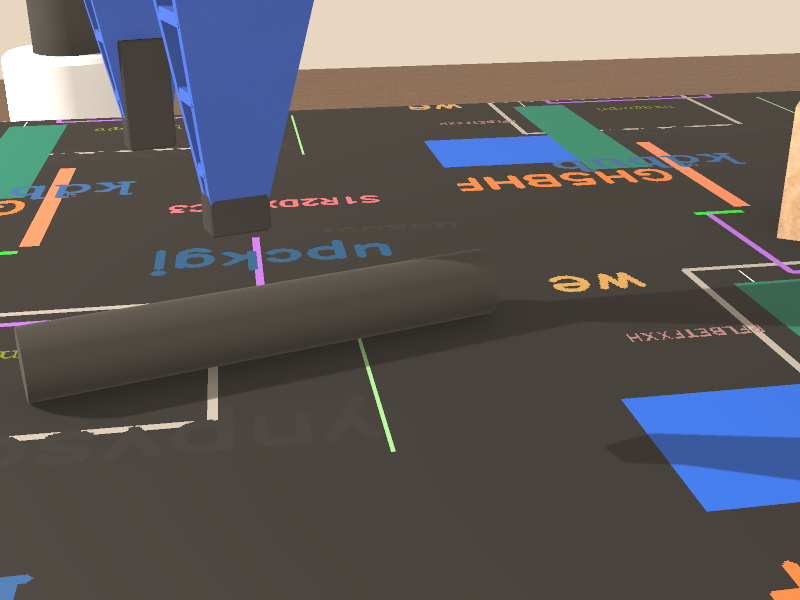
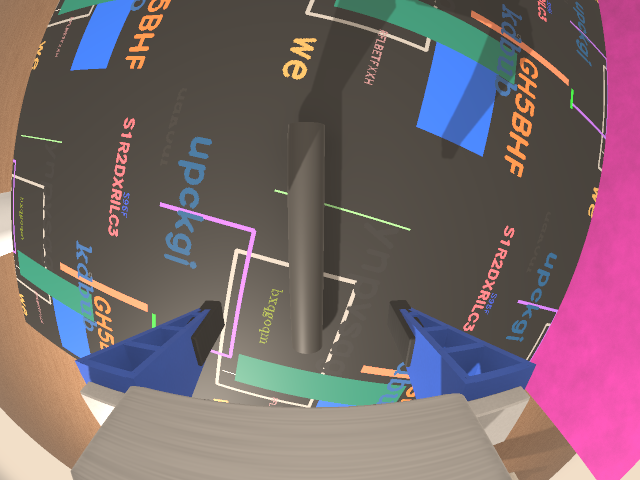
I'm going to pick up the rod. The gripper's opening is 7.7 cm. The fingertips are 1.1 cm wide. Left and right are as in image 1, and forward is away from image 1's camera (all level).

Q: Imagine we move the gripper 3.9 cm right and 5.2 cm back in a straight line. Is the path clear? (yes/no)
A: yes
